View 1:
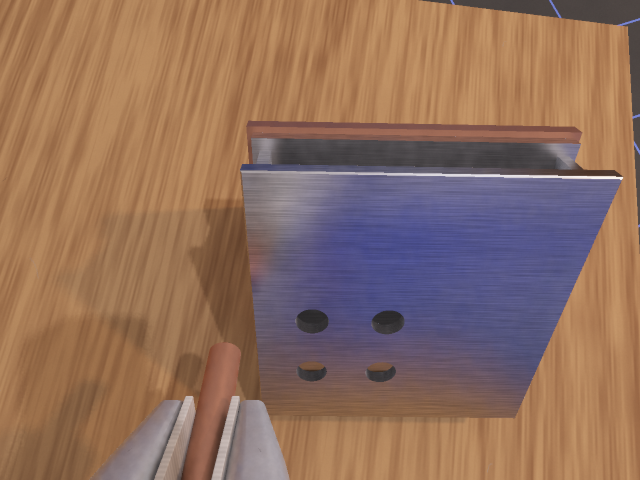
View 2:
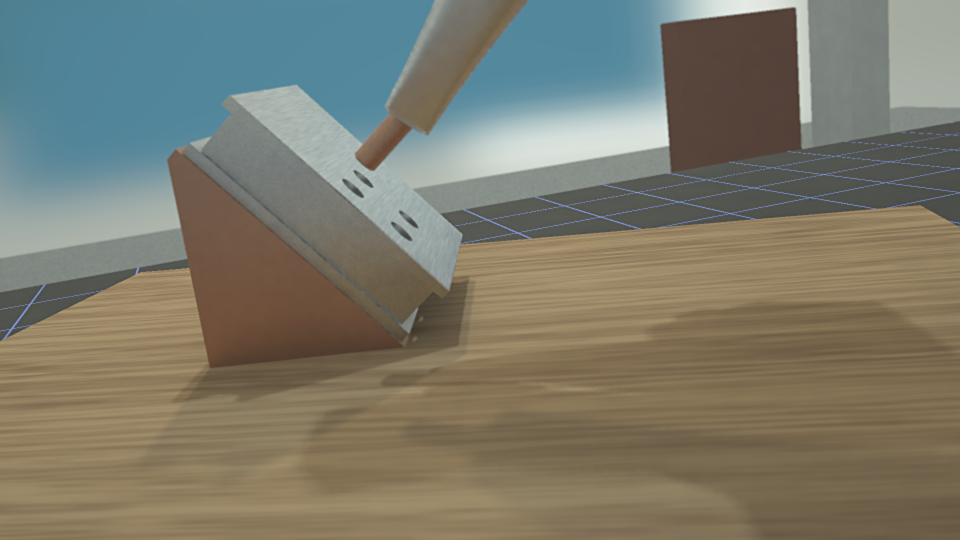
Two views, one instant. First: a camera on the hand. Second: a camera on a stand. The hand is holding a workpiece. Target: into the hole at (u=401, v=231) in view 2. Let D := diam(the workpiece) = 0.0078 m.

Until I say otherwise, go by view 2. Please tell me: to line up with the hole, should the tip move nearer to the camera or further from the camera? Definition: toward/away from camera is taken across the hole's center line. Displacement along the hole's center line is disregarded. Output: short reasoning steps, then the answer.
View 2: tip at (363, 163), hole at (401, 231)
View 1: tip at (225, 351), hole at (311, 371)
Let g be the gap along the axis, d the offset away from view 2's camera, and s the offset to the right in view 2
s ≈ -23.0 mm
In view 2 it looks 7.3 mm out along the axis: 0.97 g + 0.23 d + 0.01 s = 7.3
In view 1 it looks -21.7 mm across the axis (right is positive): 1.0 d = -21.7
Solving: g = 12.9 mm, d = -21.7 mm
Final answer: Further
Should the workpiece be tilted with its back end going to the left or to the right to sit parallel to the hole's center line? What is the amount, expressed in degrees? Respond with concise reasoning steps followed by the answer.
Tip at (363, 163)
10 mm back along its center line: (385, 138)
If it were straight, that would be at (385, 138)
The difference has a component of 0.0 px to the right
At about 3.42 px/mm, that's 0.0 / 3.42 = 0.0 mm
Its back end leans asin(0.0 / 10) = 0° that way
Final answer: 0°
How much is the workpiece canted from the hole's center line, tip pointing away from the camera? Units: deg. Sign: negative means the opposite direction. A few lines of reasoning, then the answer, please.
Tip at (363, 163)
10 mm back along its center line: (385, 138)
If it were straight, that would be at (385, 138)
The difference has a component of 0.2 px further from the camera
At about 0.57 px/mm, that's 0.2 / 0.57 = 0.4 mm
Its back end leans asin(0.4 / 10) = 2° that way, so its tip points nearer to the camera
Final answer: -2
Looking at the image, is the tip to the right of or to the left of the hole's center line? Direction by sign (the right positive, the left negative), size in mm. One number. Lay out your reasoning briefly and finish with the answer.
Tip at (363, 163), hole at (401, 231)
Gap along the axis ≈ 12.9 mm
Pushed straight in, it lands at (335, 194)
Its miss has a component of 73.5 px to the left
Scale that way ≈ 3.2 px/mm
Offset = 73.5 / 3.2 = 23.0 mm
Final answer: -23.0
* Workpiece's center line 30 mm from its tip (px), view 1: (203, 470)
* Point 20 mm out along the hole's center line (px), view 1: (310, 432)
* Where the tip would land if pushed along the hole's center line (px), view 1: (233, 315)
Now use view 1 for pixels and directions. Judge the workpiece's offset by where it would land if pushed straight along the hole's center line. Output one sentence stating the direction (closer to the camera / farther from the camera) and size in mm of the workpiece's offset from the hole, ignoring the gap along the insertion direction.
The workpiece is 20.6 mm closer to the camera.
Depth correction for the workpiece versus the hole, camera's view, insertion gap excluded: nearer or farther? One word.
farther
